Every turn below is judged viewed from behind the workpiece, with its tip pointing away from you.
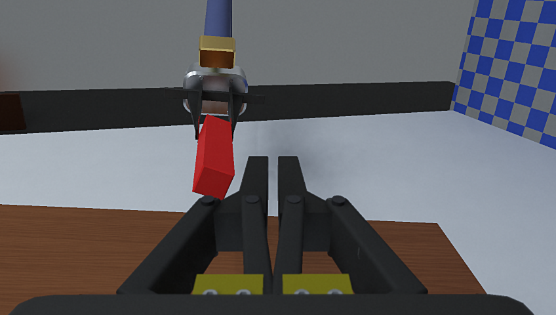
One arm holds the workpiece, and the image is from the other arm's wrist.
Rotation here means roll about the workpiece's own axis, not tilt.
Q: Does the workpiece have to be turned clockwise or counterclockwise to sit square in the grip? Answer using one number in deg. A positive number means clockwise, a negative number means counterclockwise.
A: 18
